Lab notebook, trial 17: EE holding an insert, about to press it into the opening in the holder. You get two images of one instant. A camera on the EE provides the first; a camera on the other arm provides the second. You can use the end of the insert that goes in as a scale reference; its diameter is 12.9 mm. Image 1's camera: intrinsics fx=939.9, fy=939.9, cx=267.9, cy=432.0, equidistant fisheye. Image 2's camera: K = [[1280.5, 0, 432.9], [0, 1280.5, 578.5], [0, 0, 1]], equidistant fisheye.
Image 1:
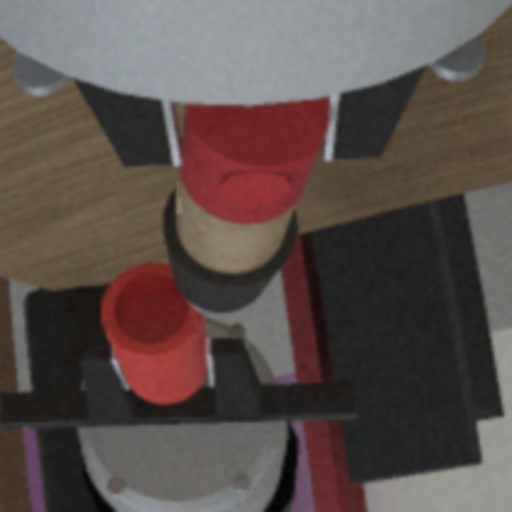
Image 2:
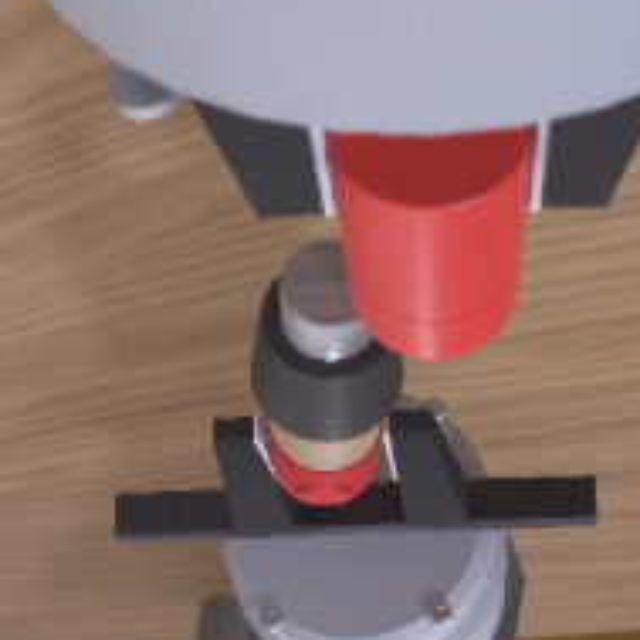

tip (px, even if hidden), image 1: [215, 286]
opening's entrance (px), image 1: [151, 308]
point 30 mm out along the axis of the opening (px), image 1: [135, 246]
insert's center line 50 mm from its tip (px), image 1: [244, 162]
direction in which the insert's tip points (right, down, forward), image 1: [-0.14, 0.21, 0.97]
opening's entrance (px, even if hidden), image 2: [434, 285]
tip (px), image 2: [331, 281]
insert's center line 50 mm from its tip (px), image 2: [325, 420]
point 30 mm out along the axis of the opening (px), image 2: [437, 376]
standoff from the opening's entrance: 3.5 mm
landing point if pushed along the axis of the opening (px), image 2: [328, 268]
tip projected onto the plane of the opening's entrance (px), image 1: [216, 292]
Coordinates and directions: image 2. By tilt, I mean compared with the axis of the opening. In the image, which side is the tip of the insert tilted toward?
Right
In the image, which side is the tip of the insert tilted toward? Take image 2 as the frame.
Right
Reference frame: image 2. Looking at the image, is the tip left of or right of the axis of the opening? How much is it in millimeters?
left, 12.5 mm
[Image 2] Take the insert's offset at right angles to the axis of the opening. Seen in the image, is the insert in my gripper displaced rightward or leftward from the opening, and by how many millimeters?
Leftward, 12.5 mm
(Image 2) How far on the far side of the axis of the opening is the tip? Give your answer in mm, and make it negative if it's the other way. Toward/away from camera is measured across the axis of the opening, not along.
3.9
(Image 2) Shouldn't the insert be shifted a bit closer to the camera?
Yes
